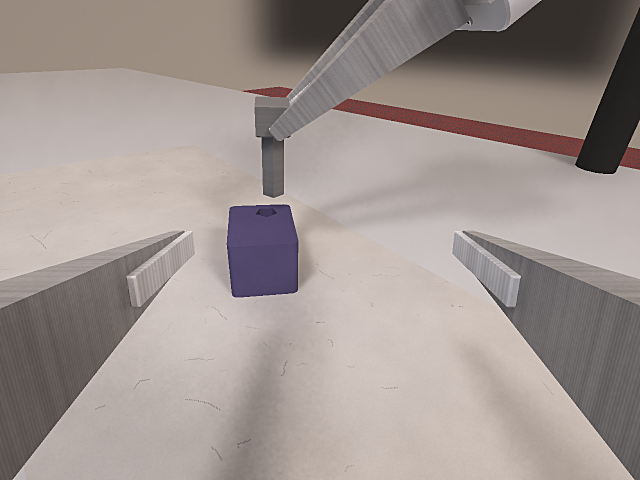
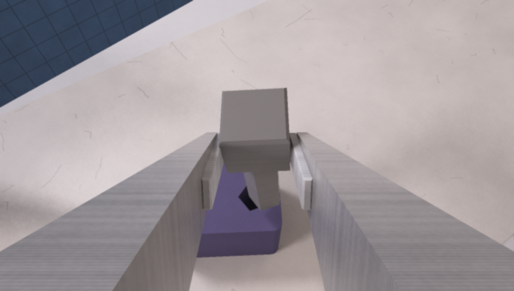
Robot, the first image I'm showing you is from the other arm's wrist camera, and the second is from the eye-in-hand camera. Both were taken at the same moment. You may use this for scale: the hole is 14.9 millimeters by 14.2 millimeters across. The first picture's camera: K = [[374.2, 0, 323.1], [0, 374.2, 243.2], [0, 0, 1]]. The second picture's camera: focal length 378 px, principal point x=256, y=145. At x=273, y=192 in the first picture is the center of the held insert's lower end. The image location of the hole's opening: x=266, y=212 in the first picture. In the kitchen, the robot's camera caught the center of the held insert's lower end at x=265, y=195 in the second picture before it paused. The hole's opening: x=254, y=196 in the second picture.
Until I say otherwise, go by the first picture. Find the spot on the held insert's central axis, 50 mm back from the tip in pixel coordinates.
x=272, y=121

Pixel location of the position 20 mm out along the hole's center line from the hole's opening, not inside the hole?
x=265, y=185

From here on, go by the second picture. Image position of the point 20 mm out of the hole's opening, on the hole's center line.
x=254, y=177

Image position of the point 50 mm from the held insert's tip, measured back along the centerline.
x=257, y=135

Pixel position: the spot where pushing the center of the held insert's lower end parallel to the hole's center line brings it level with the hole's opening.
x=265, y=206

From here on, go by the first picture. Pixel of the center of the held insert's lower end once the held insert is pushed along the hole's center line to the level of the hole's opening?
x=273, y=208

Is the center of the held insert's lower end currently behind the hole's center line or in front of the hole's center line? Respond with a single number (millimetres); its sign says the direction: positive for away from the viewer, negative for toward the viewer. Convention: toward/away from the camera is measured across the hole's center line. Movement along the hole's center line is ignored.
5

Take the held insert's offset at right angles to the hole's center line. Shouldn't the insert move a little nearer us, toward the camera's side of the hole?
Yes

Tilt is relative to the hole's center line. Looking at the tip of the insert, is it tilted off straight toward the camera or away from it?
Away

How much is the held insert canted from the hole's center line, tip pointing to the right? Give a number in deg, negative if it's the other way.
-1

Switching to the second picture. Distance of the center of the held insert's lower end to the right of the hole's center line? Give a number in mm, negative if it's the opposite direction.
5

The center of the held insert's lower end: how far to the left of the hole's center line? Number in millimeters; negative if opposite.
-5
